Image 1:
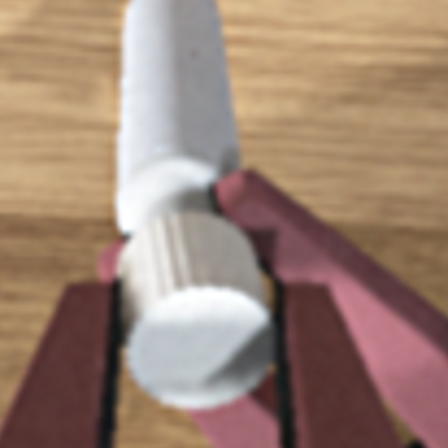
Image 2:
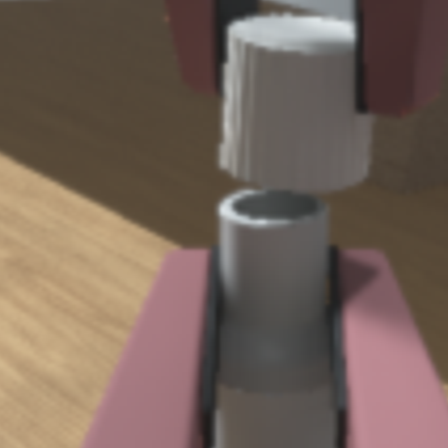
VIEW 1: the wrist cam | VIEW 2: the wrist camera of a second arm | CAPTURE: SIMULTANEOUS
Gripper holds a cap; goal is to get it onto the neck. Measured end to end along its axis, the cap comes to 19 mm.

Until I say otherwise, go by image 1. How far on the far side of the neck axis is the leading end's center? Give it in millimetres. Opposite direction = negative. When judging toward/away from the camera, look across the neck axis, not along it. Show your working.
Image 1: leading end at (186, 270), neck at (186, 284)
Image 2: leading end at (295, 165), neck at (274, 205)
Let g be the gap along the axis, d the offset away from image 1's camera, and s the offset to the right in image 1
s ≈ 0.1 mm
In image 1 it looks -2.0 mm out along the axis: 0.58 g + 0.81 d = -2.0
In image 2 it looks 5.6 mm out along the axis: 0.94 g - 0.29 d - 0.18 s = 5.6
Solving: g = 4.3 mm, d = -5.5 mm
Answer: -5.5

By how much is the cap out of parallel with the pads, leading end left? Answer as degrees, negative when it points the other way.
+7
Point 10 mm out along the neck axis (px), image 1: (188, 324)
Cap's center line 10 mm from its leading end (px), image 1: (194, 311)
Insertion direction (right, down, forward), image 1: [-0.06, -0.59, 0.81]
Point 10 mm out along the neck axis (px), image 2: (273, 134)
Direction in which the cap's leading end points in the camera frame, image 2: [-0.06, 0.90, 0.43]
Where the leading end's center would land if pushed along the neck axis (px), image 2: (295, 193)
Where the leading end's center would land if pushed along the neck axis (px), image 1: (185, 253)
